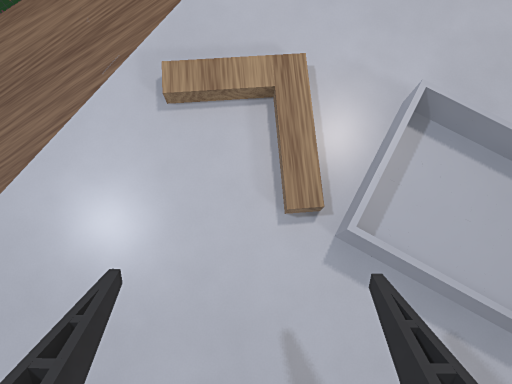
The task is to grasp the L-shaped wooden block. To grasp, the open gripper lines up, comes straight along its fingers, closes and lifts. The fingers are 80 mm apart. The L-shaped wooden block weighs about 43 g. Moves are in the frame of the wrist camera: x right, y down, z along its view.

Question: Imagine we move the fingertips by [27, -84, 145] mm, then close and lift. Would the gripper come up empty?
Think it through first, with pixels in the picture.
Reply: Open fingertips: [232, 109] and [347, 112]
Their height above the table: 8 mm
Way in: clear.
The fingers overlap it by 13 mm from their tips.
Width at the pads: 24 mm
Once gripped, the pads press on it about 5° from head-on.
Weight: about 43 g
Center of mass: [263, 110]
The pads can hold that.
Answer: No

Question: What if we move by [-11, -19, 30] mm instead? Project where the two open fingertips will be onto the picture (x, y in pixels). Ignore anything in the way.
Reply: [119, 210] and [320, 214]

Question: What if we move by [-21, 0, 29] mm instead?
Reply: [93, 260] and [295, 263]

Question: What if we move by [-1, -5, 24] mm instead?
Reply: [140, 249] and [349, 253]

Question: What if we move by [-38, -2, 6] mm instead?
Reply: [13, 266] and [252, 271]
